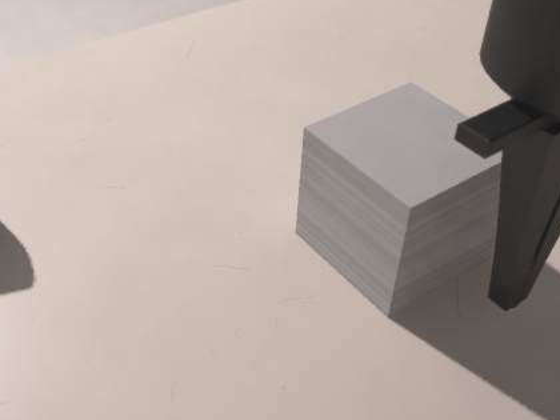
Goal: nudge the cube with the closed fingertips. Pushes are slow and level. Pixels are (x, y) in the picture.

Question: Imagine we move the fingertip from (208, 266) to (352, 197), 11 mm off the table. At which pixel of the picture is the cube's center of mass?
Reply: (399, 195)

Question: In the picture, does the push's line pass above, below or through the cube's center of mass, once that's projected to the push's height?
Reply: Above it

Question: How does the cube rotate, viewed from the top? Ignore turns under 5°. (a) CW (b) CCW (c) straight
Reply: a
